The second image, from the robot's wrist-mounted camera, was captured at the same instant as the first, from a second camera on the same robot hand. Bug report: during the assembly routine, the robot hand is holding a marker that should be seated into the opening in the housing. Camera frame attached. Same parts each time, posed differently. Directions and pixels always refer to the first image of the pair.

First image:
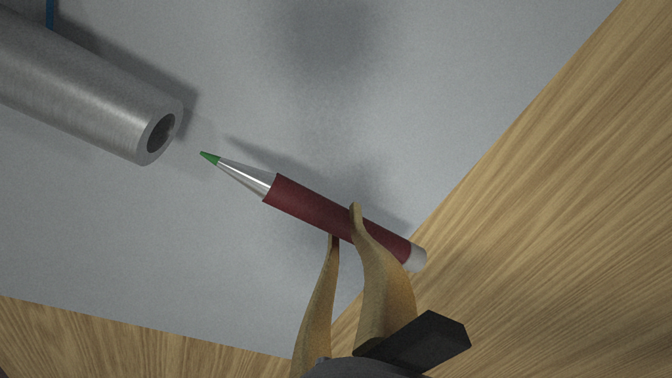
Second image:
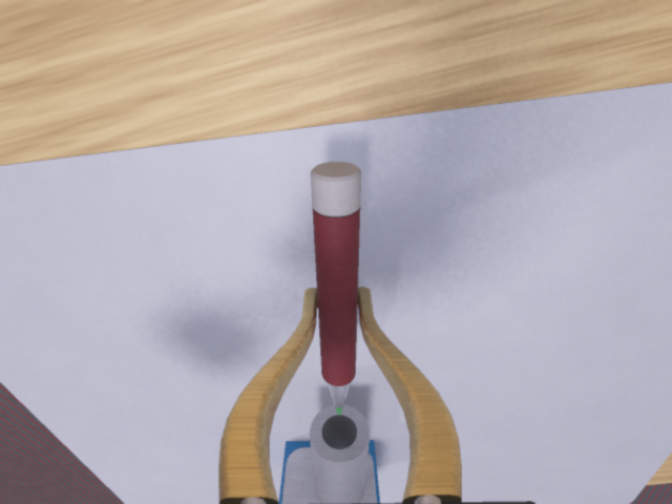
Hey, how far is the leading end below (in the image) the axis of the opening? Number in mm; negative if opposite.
0.0

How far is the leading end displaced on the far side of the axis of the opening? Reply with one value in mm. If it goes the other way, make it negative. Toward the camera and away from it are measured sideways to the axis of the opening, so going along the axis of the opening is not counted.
0.0

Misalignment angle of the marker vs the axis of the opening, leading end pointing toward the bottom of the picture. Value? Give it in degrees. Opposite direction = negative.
0

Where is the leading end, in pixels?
[200, 152]

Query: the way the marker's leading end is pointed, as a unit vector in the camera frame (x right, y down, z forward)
[-0.84, -0.46, -0.30]

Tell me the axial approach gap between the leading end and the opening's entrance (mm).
17.4 mm

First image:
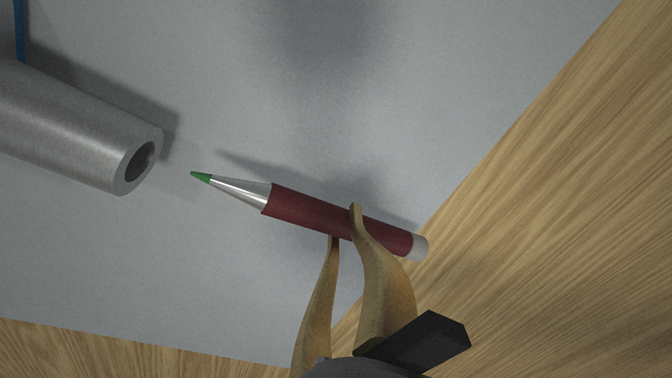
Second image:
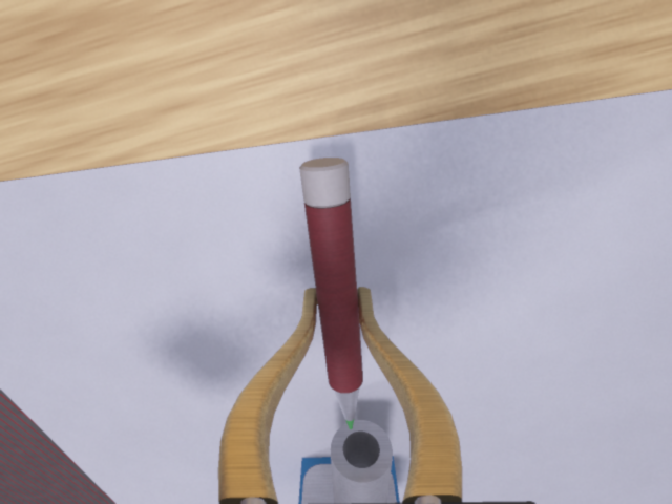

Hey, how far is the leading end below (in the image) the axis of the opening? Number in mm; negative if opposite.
-4.3

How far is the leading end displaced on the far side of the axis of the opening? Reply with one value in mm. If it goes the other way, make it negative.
-3.8

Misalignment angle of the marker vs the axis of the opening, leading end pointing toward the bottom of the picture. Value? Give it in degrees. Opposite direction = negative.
6

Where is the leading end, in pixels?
[190, 172]

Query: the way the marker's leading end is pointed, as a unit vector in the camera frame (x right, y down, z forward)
[-0.87, -0.34, -0.36]

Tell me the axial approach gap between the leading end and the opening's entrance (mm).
19.9 mm

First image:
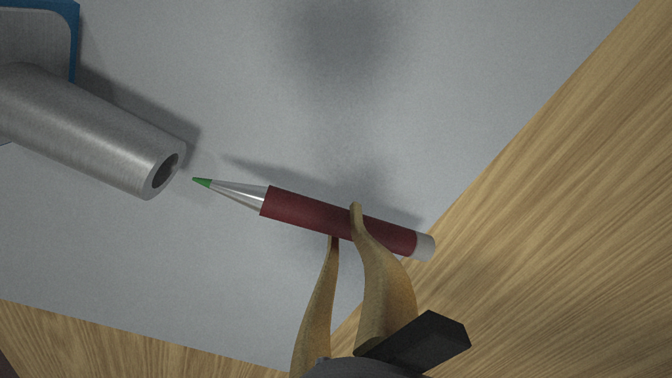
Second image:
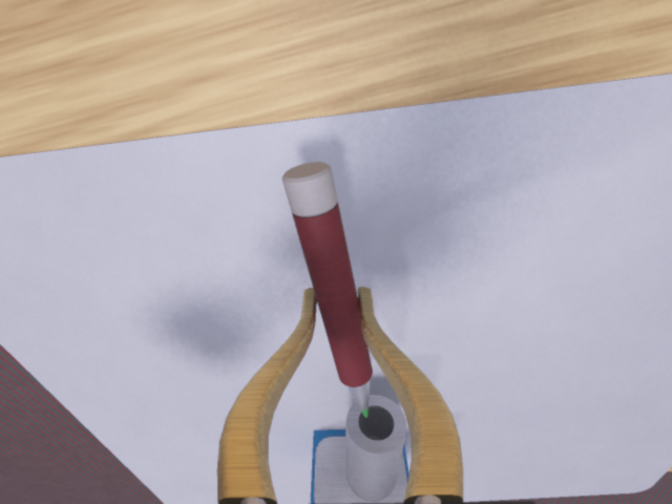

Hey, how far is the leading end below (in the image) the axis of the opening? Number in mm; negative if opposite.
-2.3

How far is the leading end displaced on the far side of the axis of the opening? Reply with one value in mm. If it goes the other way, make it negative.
-7.2

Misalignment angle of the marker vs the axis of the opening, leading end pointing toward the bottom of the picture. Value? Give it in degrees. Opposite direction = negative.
10

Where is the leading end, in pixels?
[192, 178]

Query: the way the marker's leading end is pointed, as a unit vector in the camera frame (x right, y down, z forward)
[-0.92, -0.31, -0.24]

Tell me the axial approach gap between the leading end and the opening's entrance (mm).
13.8 mm

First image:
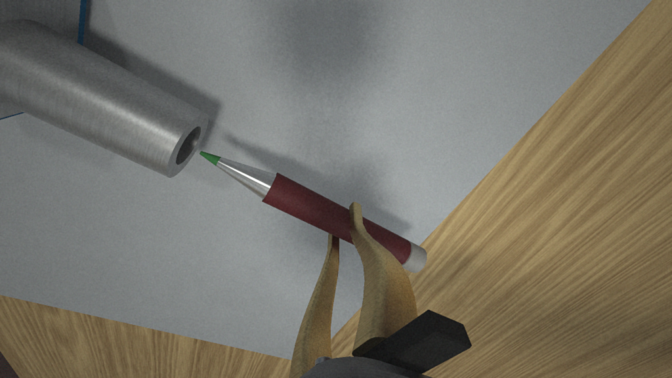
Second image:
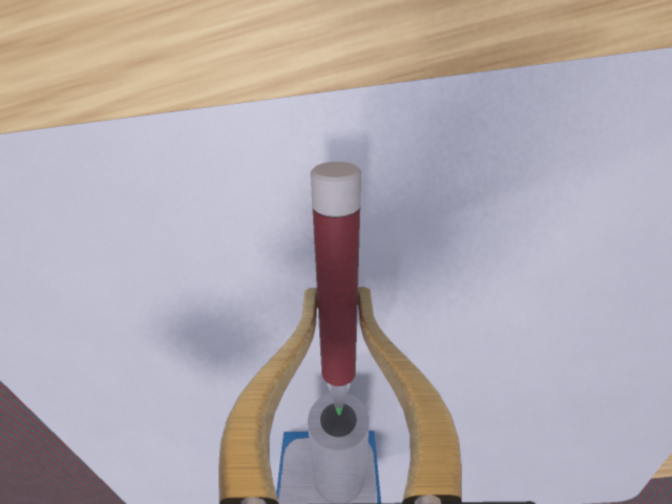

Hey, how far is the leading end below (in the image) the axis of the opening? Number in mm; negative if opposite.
0.5

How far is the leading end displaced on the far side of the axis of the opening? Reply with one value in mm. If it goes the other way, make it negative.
0.0

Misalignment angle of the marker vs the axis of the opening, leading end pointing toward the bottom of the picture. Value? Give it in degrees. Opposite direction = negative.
0

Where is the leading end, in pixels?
[200, 152]

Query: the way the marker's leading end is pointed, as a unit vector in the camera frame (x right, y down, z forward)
[-0.84, -0.46, -0.30]

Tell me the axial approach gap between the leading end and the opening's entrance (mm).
5.6 mm

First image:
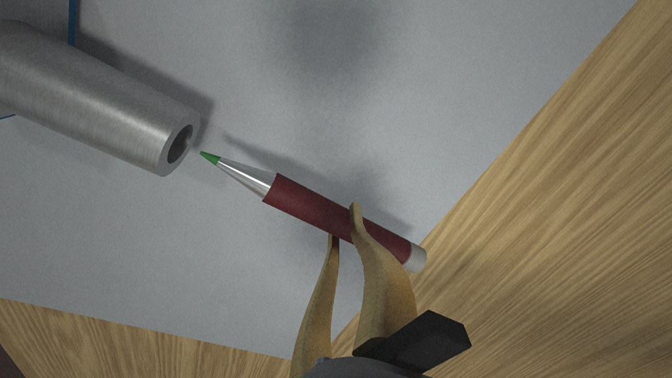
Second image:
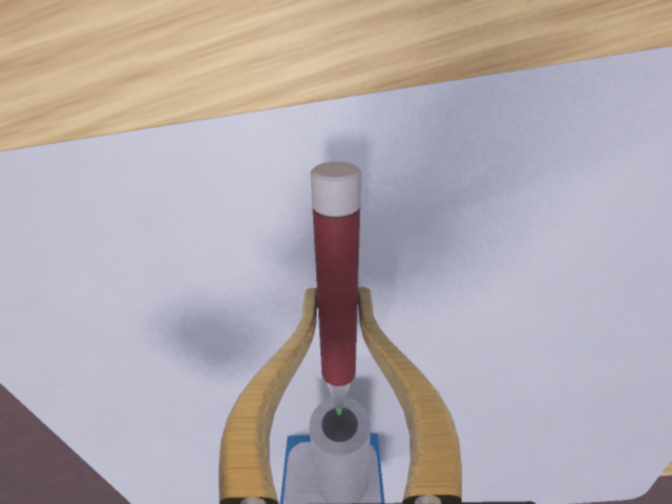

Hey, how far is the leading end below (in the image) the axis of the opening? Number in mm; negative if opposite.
-0.4

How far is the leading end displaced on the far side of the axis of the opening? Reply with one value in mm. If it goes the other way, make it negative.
0.6

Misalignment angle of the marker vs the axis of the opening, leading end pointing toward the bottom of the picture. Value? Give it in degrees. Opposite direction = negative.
-1

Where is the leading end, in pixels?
[200, 152]

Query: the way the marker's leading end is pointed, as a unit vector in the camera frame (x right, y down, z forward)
[-0.84, -0.46, -0.30]

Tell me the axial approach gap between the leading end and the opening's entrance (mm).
8.7 mm
